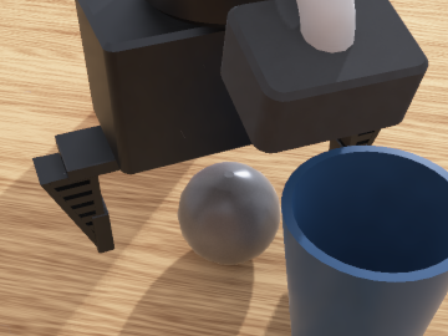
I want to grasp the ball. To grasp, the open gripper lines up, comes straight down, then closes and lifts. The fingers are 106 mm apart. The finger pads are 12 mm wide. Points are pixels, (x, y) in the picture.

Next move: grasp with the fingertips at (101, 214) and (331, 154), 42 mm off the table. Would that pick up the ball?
No.
